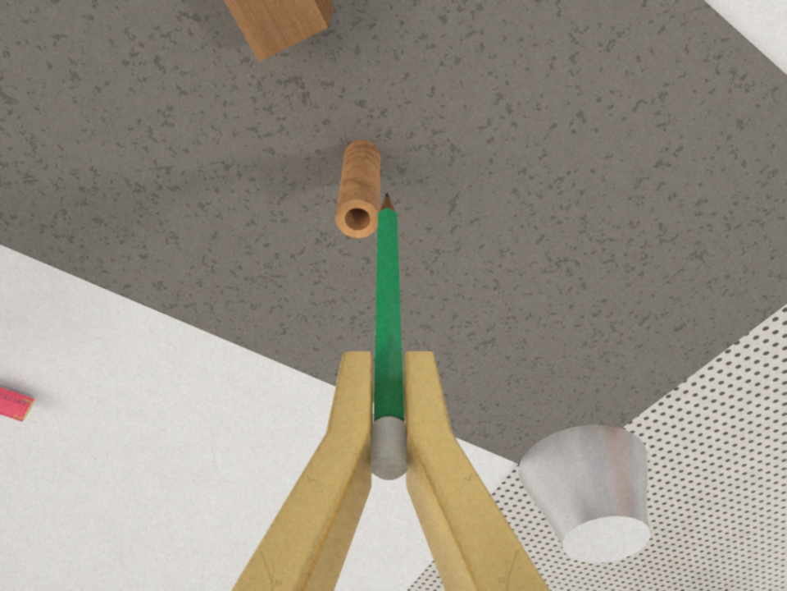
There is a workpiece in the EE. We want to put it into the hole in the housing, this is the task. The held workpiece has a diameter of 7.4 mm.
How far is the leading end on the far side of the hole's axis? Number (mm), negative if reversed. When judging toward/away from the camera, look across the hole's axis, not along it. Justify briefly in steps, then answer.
Leading end at (387, 193), hole at (357, 219)
Gap along the axis ≈ 0.1 mm
Pushed straight in, it lands at (387, 193)
Its miss has a component of 27.3 px to the near side
Scale that way ≈ 2.48 px/mm
Offset = 27.3 / 2.48 = 11.0 mm
So: -11.0
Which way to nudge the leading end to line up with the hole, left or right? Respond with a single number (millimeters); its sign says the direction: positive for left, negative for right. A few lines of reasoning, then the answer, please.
Leading end at (387, 193), hole at (357, 219)
Gap along the axis ≈ 0.1 mm
Pushed straight in, it lands at (387, 193)
Its miss has a component of 28.5 px right
Scale that way ≈ 2.78 px/mm
Offset = 28.5 / 2.78 = 10.3 mm
So: 10.3
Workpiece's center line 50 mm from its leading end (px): (387, 275)
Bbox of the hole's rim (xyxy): [344, 207, 370, 230]
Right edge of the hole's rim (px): (370, 219)
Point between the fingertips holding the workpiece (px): (388, 382)
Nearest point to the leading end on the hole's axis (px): (357, 219)
